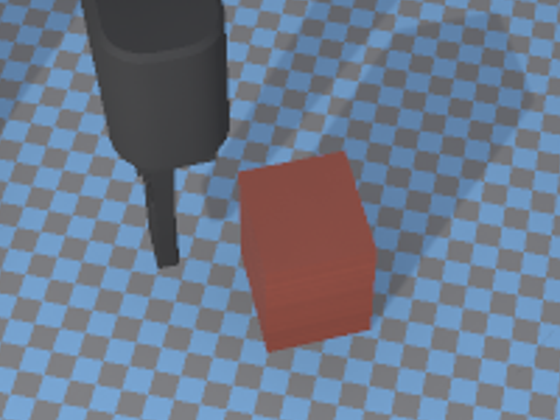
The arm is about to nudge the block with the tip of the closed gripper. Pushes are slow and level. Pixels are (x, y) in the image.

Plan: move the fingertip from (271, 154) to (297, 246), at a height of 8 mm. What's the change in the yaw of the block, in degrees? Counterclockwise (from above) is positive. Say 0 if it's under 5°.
0
